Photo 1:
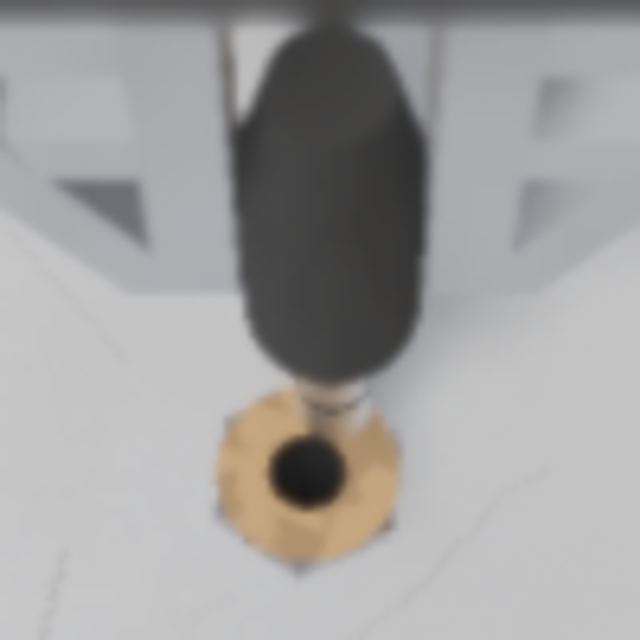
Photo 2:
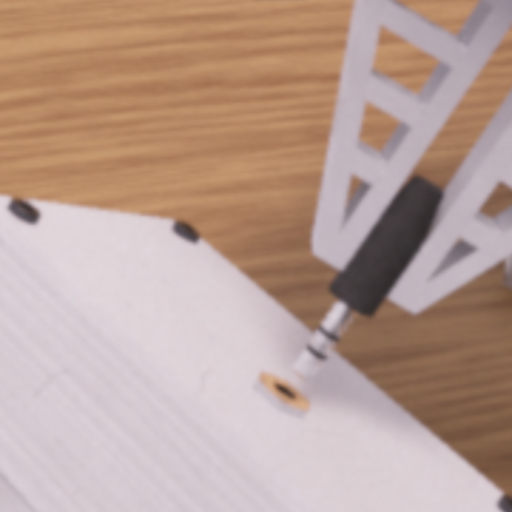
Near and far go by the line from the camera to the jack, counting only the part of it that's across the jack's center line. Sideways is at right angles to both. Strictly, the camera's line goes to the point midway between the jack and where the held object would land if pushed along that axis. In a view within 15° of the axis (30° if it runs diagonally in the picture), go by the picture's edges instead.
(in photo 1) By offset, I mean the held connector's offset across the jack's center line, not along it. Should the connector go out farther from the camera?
No
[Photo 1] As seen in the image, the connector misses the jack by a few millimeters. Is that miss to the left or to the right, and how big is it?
To the right, 1.3 mm
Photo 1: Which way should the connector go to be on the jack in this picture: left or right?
left
